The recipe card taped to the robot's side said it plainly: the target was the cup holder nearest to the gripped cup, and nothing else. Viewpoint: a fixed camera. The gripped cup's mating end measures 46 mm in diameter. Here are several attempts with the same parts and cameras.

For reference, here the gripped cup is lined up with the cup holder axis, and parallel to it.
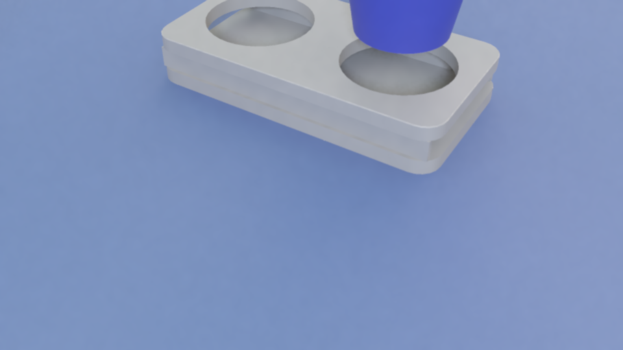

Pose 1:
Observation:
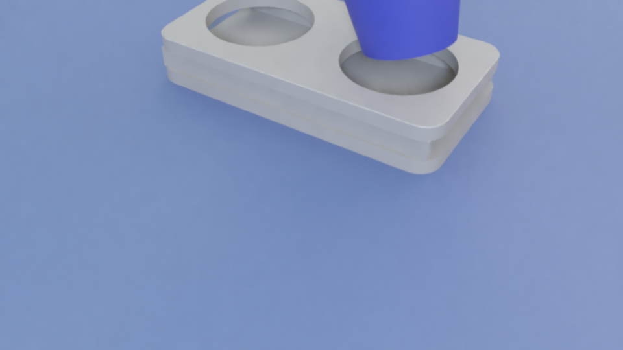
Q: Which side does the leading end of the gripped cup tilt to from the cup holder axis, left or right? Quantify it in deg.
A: right, 13°
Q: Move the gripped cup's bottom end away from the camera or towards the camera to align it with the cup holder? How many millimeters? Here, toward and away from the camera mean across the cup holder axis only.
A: towards, 3.0 mm
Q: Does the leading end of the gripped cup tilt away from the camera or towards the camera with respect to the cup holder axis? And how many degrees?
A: towards, 12°
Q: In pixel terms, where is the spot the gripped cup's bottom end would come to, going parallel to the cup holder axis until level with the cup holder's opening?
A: [407, 59]
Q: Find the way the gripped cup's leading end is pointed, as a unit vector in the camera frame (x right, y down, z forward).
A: [0.19, 0.88, 0.44]
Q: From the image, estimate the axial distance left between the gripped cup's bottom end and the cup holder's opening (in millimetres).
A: 8.9 mm
